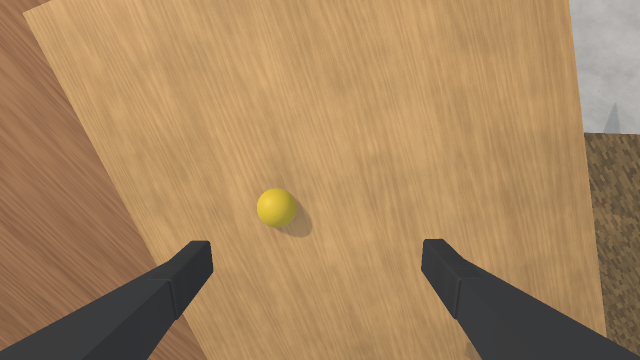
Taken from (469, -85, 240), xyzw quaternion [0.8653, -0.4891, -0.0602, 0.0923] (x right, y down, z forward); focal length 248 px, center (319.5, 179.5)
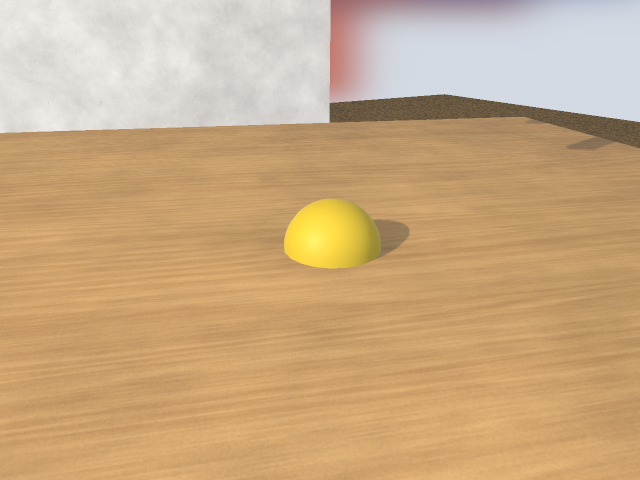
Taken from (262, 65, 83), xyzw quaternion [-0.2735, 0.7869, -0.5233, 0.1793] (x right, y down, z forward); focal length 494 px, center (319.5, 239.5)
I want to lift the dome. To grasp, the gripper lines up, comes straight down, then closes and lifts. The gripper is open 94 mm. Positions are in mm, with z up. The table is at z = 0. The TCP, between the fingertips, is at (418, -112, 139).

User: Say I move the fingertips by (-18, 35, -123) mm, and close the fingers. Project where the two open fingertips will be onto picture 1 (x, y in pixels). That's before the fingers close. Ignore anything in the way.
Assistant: (227, 185) and (328, 184)

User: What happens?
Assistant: The fingers miss it, and close on air.

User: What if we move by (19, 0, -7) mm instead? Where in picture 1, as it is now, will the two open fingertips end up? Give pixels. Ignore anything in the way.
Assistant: (237, 217) and (440, 215)

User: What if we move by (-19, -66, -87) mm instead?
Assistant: (319, 257) and (432, 256)

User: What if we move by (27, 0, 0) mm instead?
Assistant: (239, 208) and (459, 206)

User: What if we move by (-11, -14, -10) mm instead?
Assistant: (236, 275) and (423, 274)
